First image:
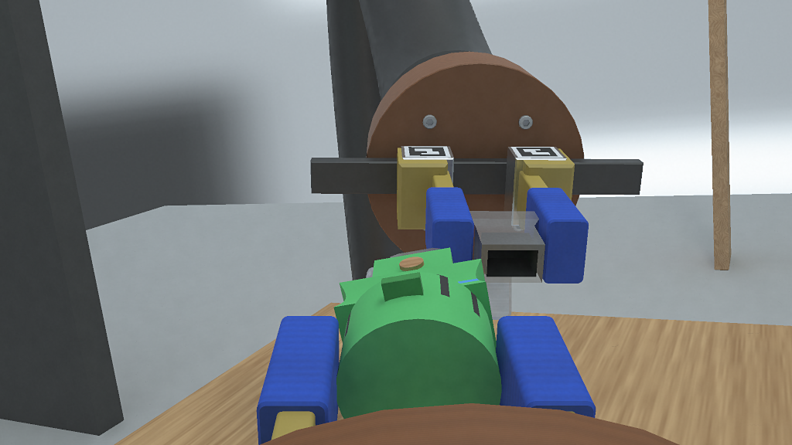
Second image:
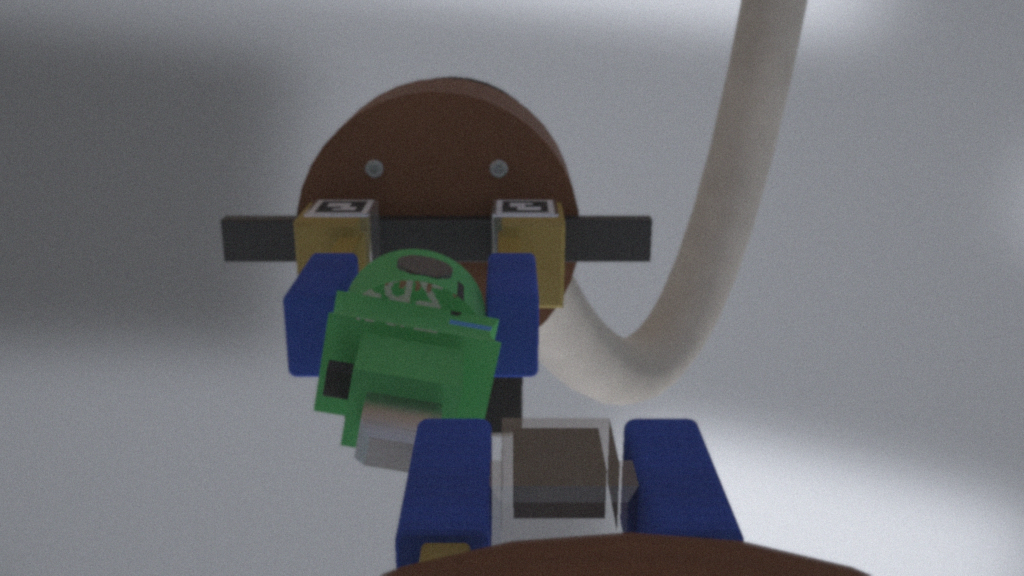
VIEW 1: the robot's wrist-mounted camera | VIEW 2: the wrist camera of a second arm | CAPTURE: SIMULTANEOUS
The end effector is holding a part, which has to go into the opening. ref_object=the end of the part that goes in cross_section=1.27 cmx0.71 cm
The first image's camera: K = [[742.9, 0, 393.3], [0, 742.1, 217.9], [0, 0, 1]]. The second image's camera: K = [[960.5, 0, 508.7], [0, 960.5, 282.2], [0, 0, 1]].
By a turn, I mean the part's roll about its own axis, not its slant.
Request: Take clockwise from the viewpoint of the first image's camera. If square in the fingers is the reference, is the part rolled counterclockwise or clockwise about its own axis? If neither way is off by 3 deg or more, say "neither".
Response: Counterclockwise

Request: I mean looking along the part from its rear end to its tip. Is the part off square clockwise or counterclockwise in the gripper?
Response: Counterclockwise

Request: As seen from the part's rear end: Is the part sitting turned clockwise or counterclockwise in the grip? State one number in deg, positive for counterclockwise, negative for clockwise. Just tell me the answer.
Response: +11.7

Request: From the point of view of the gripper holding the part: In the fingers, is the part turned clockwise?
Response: No
